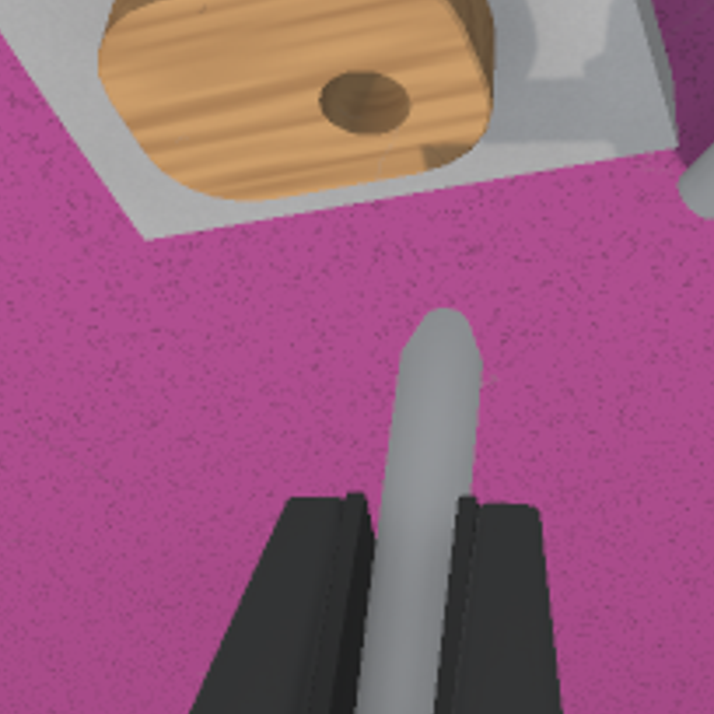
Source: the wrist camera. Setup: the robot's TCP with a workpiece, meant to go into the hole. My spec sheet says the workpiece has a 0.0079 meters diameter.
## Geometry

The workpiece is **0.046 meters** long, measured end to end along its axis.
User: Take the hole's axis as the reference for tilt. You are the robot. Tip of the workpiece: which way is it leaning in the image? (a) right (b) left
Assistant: a
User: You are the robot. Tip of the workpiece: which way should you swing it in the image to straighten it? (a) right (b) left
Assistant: b
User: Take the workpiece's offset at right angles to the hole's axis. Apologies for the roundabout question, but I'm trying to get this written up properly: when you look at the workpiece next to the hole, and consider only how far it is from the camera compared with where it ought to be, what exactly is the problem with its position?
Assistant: It's too far from the camera
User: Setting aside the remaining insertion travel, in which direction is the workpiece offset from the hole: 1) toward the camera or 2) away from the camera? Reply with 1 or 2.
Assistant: 2
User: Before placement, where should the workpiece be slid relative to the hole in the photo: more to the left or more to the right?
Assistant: It should be slid more to the left.
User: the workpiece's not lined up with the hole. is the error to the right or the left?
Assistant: to the right
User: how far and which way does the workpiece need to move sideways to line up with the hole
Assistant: 10.1 mm left
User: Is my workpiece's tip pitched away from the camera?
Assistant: Yes.
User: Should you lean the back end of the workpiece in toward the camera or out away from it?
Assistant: away
